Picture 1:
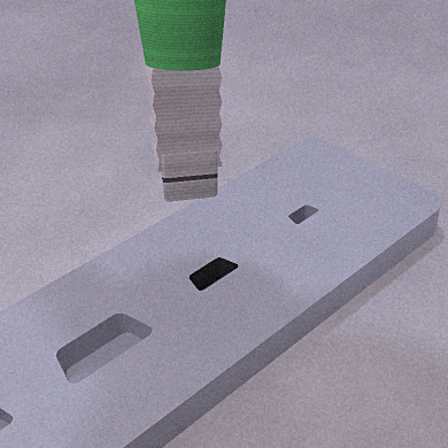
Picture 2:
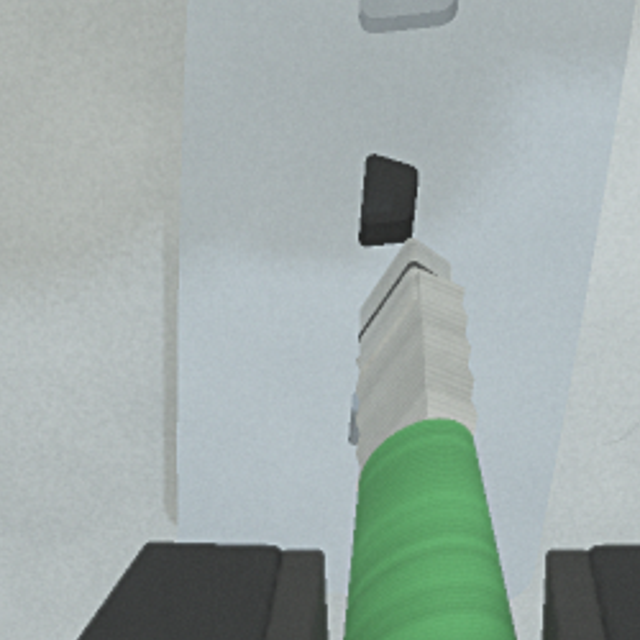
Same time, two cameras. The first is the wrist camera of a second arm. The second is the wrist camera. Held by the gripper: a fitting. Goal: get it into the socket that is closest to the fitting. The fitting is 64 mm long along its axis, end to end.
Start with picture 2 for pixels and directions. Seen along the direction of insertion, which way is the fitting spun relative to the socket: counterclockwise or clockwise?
It's spun clockwise.
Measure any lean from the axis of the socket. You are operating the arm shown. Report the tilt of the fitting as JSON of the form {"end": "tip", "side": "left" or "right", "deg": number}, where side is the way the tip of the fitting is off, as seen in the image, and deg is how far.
{"end": "tip", "side": "left", "deg": 2}
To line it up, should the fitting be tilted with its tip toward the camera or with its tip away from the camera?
Tilt it 12° with its tip away from the camera.
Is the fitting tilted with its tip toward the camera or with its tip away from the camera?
It's tilted 12° with its tip toward the camera.
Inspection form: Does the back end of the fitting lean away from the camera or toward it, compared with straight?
The back end leans 12° away from the camera.
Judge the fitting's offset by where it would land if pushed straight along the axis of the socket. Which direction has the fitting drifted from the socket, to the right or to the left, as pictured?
It has drifted to the right.
